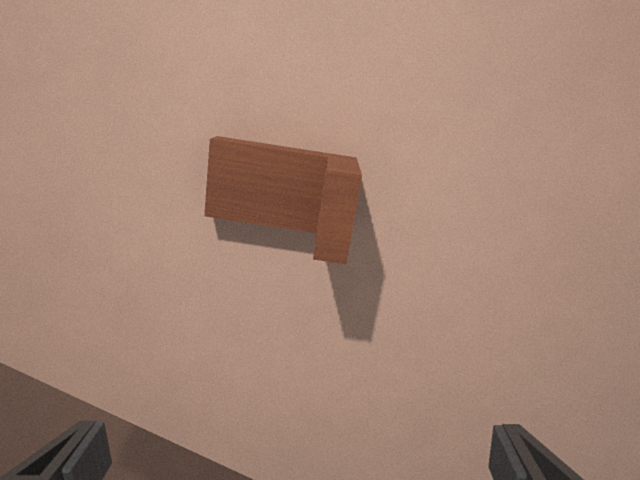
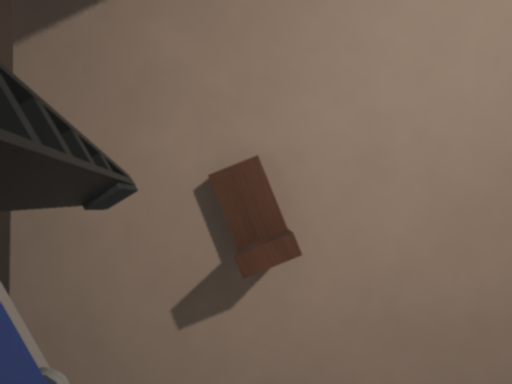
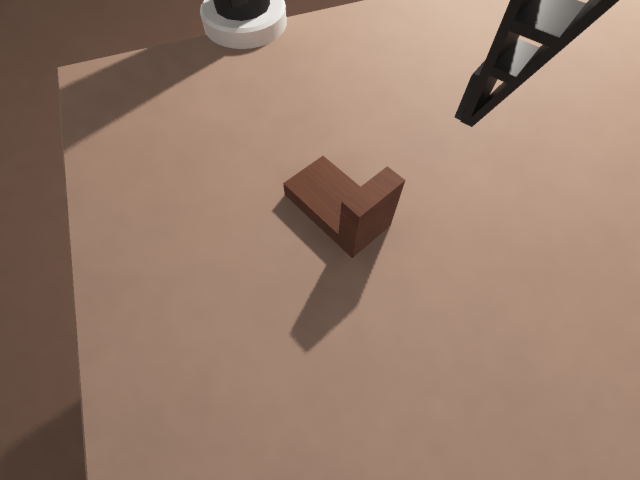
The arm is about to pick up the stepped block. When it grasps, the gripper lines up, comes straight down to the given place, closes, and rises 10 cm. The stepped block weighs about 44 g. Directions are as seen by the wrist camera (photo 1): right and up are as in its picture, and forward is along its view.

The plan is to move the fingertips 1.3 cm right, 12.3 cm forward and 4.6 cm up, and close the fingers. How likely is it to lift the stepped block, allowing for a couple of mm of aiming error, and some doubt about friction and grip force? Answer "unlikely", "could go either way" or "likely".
could go either way
